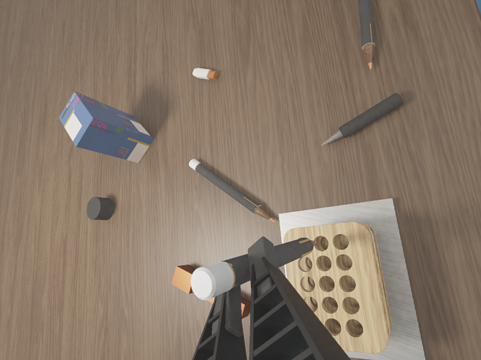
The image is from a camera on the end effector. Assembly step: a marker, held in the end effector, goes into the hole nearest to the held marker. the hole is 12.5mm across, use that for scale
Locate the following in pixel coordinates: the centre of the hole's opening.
[320, 243]
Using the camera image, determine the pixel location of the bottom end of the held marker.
[315, 242]
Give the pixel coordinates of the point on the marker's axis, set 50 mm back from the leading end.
[292, 250]
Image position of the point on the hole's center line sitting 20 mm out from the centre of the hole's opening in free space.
[313, 244]
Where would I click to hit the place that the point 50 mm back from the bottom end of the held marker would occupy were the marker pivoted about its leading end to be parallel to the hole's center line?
[292, 243]
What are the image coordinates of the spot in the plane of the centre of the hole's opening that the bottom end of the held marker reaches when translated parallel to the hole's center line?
[319, 241]
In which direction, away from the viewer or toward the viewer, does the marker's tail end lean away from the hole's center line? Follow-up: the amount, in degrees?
Away, 1°
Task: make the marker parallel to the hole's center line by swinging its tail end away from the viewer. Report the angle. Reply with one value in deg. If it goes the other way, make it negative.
-1
